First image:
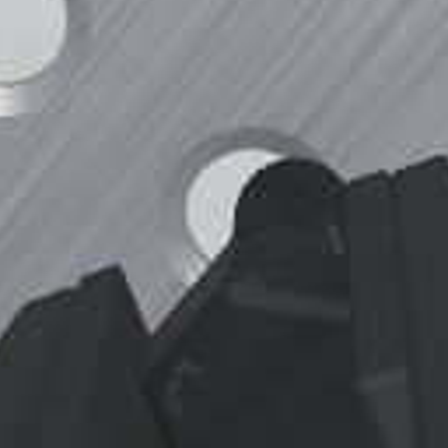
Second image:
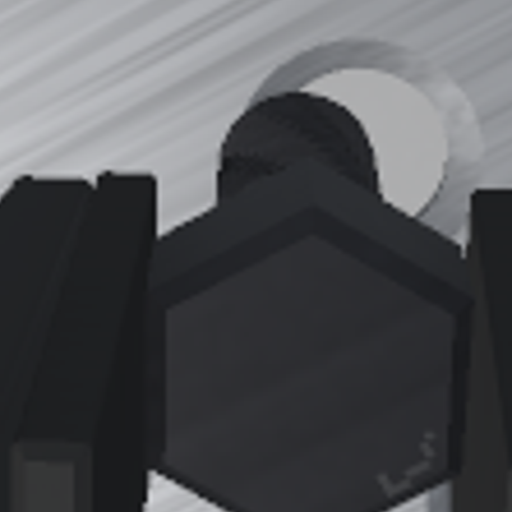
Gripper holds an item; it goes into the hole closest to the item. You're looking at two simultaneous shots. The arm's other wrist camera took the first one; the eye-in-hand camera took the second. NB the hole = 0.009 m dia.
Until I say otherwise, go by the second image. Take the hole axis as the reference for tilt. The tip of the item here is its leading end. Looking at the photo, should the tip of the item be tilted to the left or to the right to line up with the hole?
To the right.

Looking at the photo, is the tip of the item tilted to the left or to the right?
To the left.

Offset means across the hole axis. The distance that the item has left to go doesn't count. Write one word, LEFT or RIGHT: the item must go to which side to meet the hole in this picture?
RIGHT

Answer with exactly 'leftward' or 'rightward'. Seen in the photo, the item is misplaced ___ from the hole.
leftward

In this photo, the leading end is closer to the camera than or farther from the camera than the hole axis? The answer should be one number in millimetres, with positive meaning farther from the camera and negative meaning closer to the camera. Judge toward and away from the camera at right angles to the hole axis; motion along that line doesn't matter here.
-0.1

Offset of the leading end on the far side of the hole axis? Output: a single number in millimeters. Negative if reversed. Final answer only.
-0.1
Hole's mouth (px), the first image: (252, 220)
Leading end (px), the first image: (296, 213)
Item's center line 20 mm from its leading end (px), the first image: (284, 328)
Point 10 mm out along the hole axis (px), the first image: (247, 269)
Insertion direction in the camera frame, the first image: [0.05, -0.38, 0.92]
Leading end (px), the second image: (296, 166)
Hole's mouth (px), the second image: (358, 161)
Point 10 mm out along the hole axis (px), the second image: (358, 222)
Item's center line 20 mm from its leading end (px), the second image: (302, 296)
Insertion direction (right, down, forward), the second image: [0.06, -0.38, 0.93]
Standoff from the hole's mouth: 1.7 mm
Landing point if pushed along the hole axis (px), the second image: (297, 157)
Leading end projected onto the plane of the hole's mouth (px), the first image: (296, 205)
